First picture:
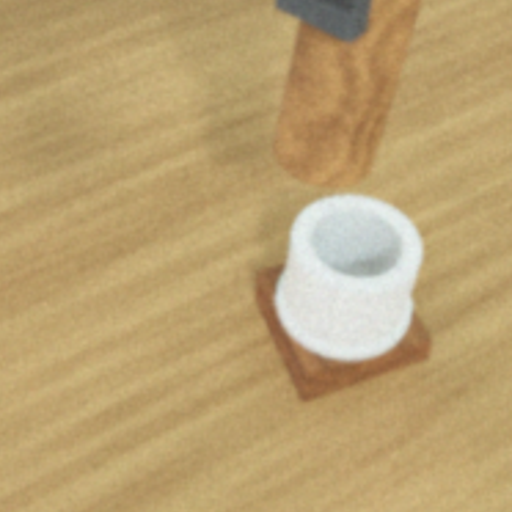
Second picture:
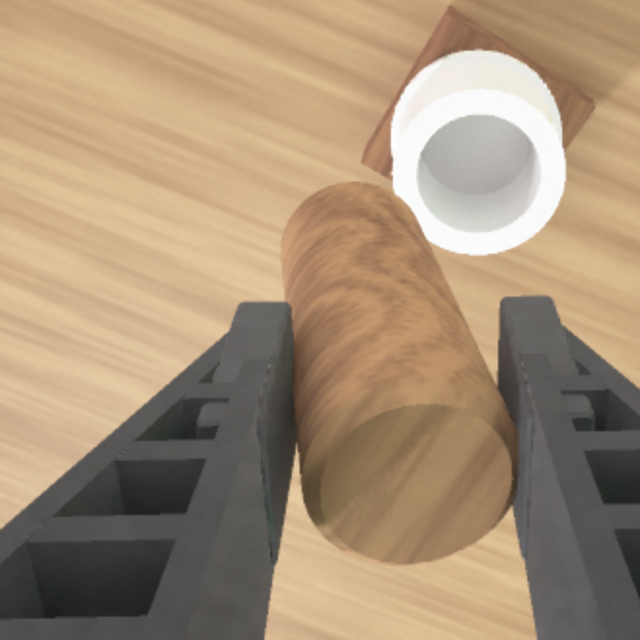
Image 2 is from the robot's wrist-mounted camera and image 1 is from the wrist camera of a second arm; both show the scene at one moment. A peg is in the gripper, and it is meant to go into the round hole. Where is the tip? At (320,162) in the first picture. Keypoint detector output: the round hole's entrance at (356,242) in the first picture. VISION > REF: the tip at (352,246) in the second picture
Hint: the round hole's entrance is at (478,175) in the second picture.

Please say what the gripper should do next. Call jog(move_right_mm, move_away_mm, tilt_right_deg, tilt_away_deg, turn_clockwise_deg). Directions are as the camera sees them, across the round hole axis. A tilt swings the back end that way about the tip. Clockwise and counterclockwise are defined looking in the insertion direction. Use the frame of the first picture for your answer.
jog(14.1, 20.5, -4, -11, 0)
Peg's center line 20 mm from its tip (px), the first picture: (338,94)
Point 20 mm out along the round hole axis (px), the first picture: (367,196)
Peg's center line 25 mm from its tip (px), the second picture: (367,304)
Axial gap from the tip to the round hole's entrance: 48 mm
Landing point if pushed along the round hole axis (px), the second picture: (372,161)
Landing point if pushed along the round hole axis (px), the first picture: (300,283)
